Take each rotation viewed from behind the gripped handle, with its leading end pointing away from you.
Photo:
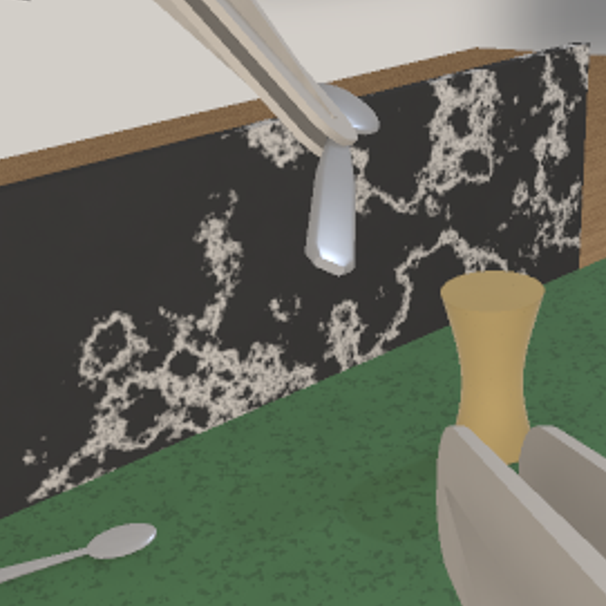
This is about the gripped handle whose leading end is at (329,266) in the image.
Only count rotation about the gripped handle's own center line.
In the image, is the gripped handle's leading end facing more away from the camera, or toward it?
toward

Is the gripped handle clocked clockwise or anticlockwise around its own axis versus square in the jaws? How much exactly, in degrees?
clockwise, 18°
